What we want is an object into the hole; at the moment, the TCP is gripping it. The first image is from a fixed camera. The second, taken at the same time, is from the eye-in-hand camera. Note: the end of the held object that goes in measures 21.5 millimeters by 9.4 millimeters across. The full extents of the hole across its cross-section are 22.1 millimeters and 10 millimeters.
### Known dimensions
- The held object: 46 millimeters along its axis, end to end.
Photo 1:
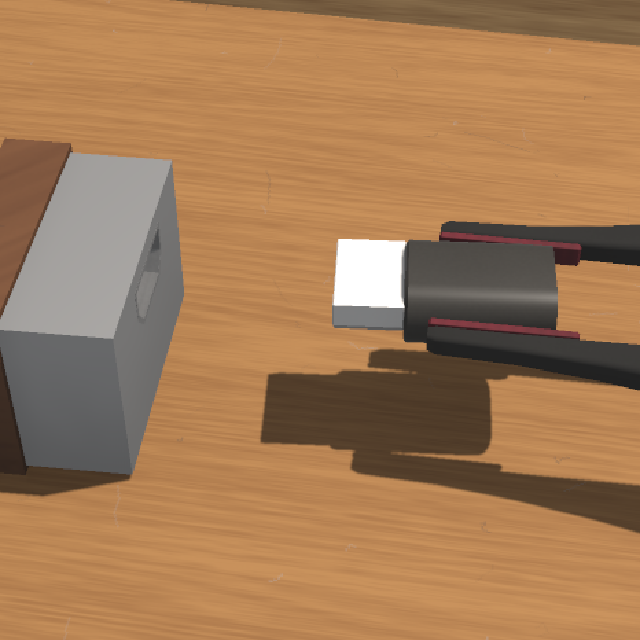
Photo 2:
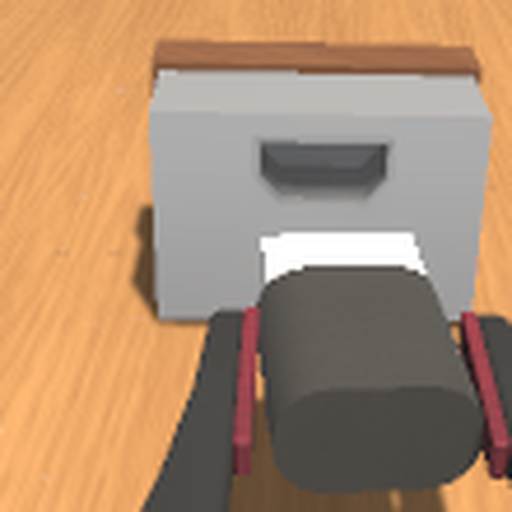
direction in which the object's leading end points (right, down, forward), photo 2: [-0.10, -0.51, 0.85]
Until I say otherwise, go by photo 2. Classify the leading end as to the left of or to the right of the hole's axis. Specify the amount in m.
right, 0.0003 m
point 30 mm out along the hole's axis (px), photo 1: [287, 289]
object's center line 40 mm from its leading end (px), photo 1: [522, 295]
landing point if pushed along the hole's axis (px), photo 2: [324, 163]
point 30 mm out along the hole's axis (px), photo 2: [331, 242]
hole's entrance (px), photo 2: [324, 170]
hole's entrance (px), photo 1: [149, 277]
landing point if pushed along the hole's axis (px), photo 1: [148, 272]
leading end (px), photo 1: [335, 287]
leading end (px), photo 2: [335, 263]
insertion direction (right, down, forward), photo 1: [-1.00, -0.08, 0.06]
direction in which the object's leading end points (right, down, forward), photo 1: [-1.00, -0.04, 0.01]
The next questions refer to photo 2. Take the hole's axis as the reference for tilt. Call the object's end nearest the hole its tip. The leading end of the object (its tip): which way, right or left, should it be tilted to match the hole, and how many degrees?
Right, 4°
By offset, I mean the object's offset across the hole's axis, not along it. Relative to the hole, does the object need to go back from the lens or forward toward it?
Back from the lens, 1.3 mm.
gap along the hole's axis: 0.0402 m
